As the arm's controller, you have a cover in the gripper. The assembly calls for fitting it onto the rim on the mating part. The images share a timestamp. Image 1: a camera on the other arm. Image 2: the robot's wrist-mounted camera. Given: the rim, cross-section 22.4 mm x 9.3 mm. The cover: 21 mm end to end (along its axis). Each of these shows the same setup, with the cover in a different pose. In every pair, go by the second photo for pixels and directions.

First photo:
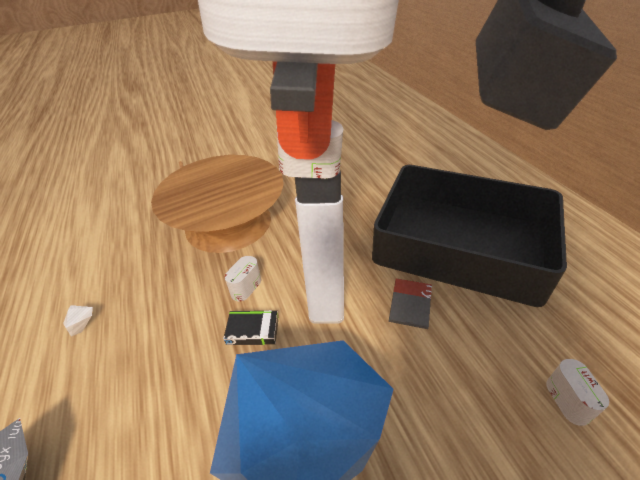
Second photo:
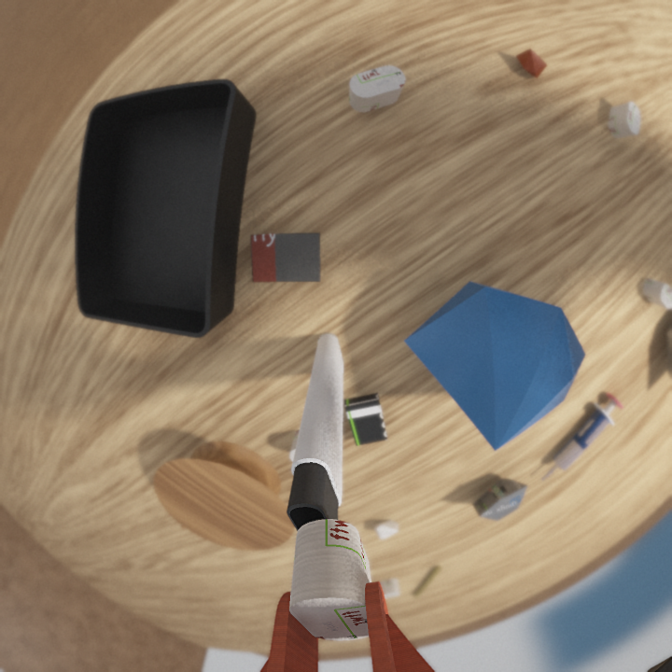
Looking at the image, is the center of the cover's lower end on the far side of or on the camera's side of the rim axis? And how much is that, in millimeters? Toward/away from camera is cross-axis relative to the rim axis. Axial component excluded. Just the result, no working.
far side, 1.5 mm
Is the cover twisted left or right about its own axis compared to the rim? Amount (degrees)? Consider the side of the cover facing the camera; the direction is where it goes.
0 degrees
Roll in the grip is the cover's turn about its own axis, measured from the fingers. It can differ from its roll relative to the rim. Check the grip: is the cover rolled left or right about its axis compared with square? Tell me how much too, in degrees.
0 degrees
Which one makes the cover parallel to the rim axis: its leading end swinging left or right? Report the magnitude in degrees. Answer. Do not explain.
right, 2 degrees
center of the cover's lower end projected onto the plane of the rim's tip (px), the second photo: x=335, y=533

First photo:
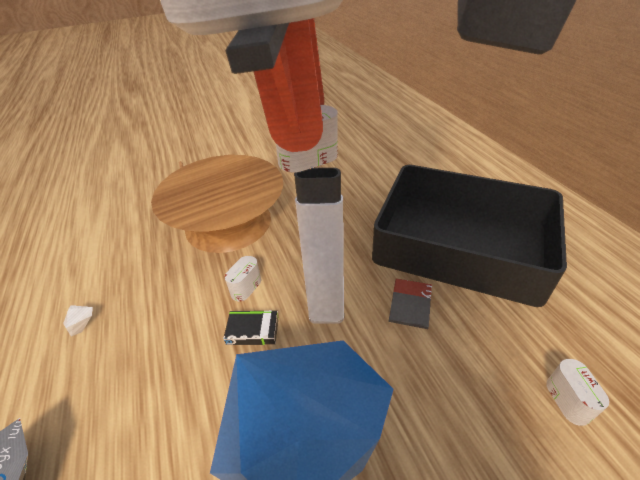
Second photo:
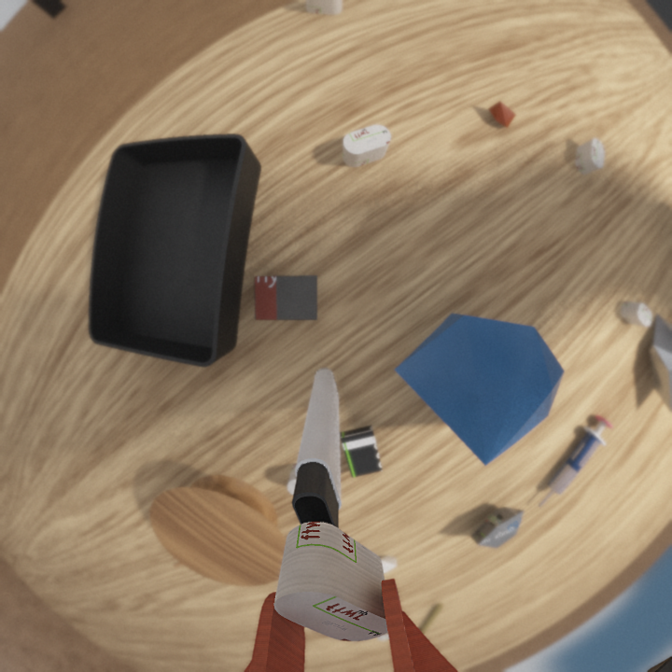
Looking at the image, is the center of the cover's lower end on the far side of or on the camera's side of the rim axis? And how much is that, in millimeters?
far side, 1.9 mm
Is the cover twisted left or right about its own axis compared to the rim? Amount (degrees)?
left, 29 degrees
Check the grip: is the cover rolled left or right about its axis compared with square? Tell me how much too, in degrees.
left, 29 degrees
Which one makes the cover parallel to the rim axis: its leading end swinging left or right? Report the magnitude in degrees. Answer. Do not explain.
0 degrees
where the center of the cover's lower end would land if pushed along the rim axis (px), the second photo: x=335, y=527

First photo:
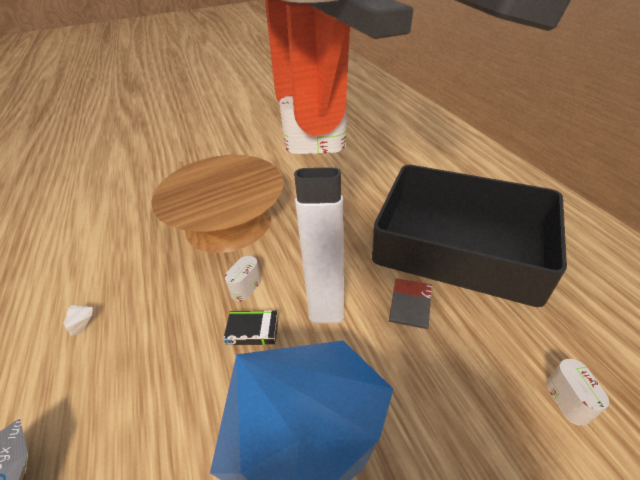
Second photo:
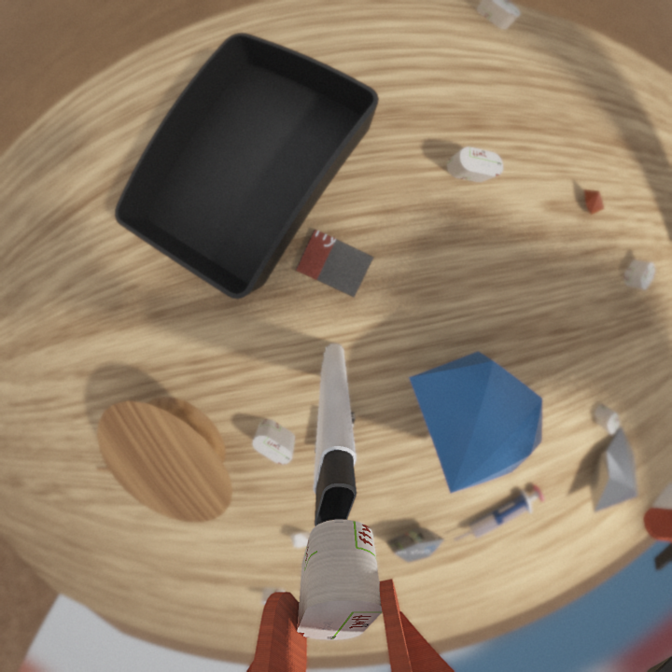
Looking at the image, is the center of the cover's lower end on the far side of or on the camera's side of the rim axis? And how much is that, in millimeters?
0.0 mm
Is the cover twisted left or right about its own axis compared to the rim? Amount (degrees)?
0 degrees
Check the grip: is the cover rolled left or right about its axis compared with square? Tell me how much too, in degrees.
right, 25 degrees
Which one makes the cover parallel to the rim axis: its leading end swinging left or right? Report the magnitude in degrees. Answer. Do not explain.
0 degrees
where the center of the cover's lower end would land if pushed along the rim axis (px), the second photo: x=334, y=510

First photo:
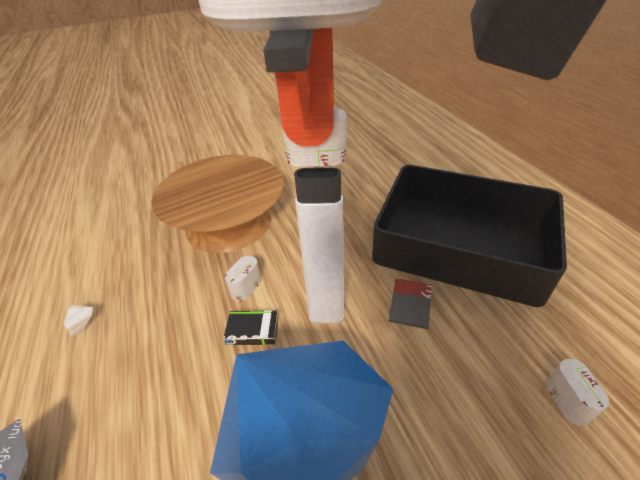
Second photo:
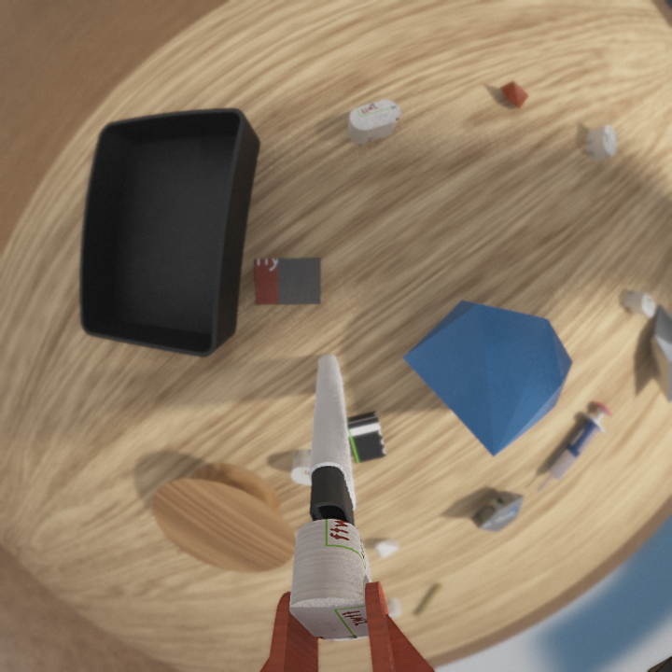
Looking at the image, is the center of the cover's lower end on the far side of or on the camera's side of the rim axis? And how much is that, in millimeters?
0.0 mm
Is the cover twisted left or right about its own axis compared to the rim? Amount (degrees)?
0 degrees
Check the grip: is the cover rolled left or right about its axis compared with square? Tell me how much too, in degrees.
0 degrees
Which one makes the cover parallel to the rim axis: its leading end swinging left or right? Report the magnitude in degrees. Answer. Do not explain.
0 degrees
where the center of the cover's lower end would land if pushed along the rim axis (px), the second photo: x=334, y=528
